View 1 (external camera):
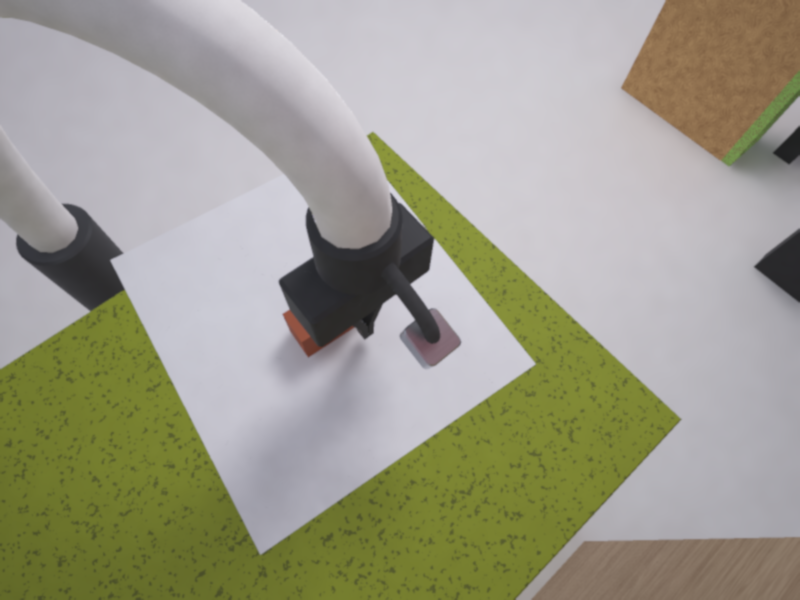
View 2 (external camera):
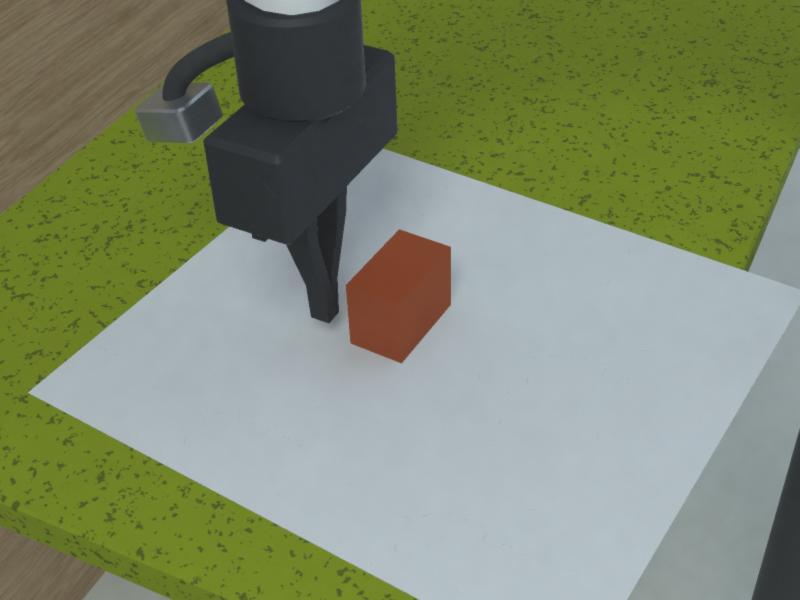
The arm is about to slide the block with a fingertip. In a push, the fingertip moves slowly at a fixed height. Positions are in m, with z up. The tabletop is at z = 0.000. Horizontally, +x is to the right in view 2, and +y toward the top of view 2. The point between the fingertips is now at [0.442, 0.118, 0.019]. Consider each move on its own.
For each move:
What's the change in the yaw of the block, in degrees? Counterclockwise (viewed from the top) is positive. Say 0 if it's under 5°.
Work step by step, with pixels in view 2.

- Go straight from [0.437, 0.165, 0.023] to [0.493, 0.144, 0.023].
Center of mass: [400, 295]
Path: [321, 265] to [401, 283]
Looking along the push, its line passes 0.015 m left of the center of mass.
Pushing on the left turns it clockwise.
Answer: -13

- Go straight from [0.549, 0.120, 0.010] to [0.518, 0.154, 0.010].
Center of mass: [400, 295]
Path: [485, 318] to [438, 286]
Looking along the push, its line passes 0.037 m right of the center of mass.
Pushing on the right turns it counterclockwise.
Answer: 23

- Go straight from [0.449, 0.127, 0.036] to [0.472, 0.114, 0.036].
Center of mass: [400, 295]
Path: [334, 285] to [369, 297]
Looking along the push, its line passes 0.021 m right of the center of mass.
Pushing on the right turns it counterclockwise.
Answer: 19

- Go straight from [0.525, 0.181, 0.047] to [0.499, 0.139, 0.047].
Center of mass: [400, 295]
Path: [446, 220] to [409, 259]
The line of the push goes through the center of mass.
That leaves almost no lever to turn it.
Answer: 0

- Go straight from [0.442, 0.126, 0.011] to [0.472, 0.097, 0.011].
Center of mass: [400, 295]
Path: [326, 314] to [370, 343]
Looking along the push, its line passes 0.036 m right of the center of mass.
Pushing on the right turns it counterclockwise.
Answer: 31
